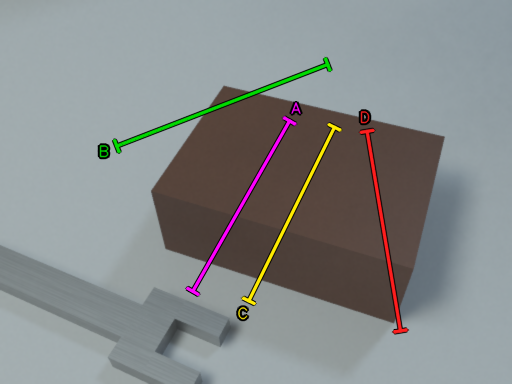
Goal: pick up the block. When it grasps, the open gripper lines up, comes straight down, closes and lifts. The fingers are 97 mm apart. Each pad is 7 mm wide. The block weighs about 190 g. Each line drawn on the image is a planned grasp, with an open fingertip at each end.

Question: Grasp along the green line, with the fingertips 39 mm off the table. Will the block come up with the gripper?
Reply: No.
